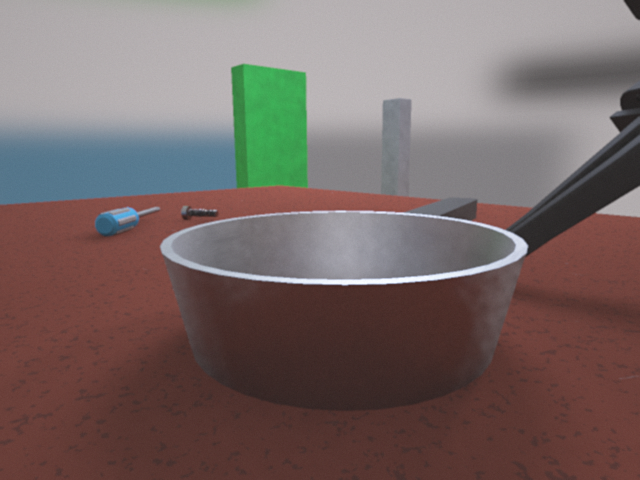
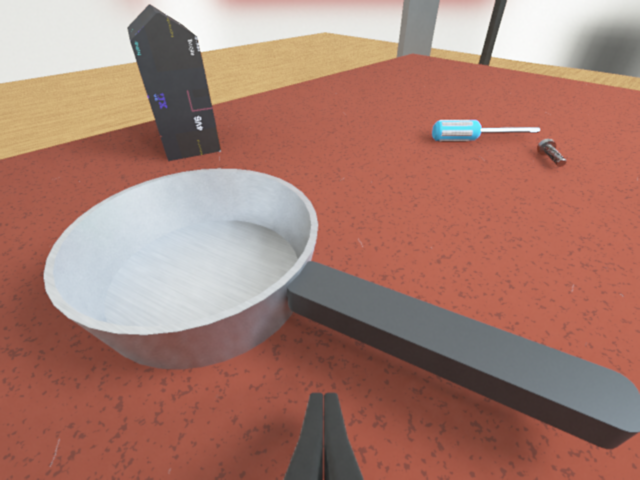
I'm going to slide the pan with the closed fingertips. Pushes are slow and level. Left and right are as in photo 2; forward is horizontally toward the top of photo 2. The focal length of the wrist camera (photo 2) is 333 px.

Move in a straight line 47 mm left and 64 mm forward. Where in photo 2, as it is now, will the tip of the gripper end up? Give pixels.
(235, 289)

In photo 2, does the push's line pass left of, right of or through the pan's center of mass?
Through it

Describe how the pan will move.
It slides along with almost no turn.
